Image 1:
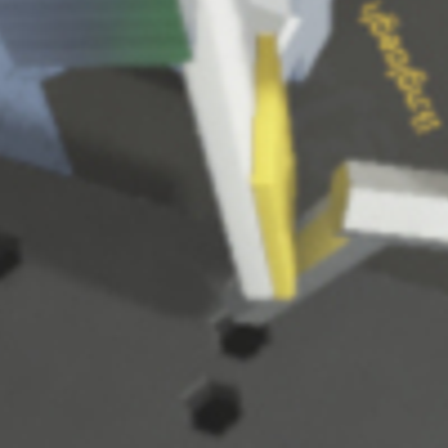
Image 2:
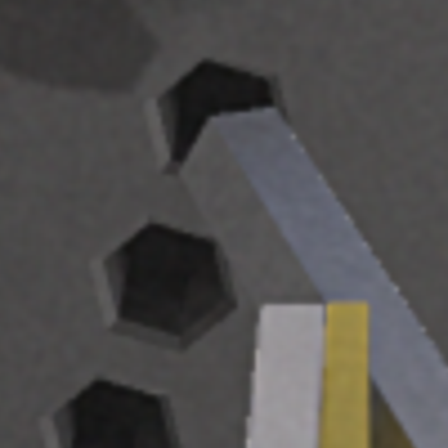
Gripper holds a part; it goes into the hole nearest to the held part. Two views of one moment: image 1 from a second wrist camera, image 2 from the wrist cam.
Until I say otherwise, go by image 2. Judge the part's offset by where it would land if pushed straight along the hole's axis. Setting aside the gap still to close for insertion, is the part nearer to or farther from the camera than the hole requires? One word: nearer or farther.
nearer

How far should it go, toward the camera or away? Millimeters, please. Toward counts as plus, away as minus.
-2 mm

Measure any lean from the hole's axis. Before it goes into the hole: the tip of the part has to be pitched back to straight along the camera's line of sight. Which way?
Away from the lens

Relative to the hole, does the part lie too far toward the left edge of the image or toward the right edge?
It lies too far toward the right edge.

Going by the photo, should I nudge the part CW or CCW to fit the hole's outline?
Nudge it 19° CW.

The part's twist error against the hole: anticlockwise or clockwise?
The twist error is anticlockwise.

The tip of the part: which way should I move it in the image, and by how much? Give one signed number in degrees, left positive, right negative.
-20°

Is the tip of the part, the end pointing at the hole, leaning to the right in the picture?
No

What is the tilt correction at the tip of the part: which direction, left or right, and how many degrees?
Right, 20°
